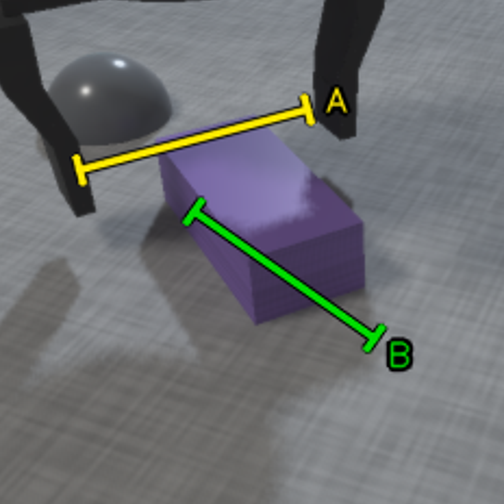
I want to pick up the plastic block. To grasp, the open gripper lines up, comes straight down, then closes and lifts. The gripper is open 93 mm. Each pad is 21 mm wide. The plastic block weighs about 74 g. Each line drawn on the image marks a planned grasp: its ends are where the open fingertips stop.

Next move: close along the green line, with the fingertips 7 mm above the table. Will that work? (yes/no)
no
